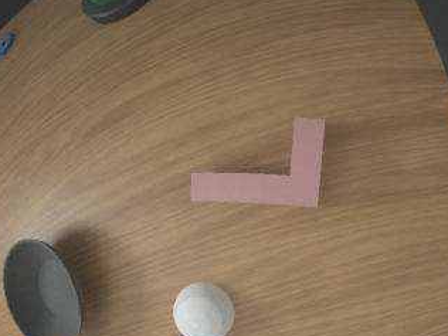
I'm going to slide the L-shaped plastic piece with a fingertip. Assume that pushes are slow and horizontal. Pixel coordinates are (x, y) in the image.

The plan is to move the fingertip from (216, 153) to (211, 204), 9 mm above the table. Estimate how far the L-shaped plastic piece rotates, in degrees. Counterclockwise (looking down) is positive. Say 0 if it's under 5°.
28
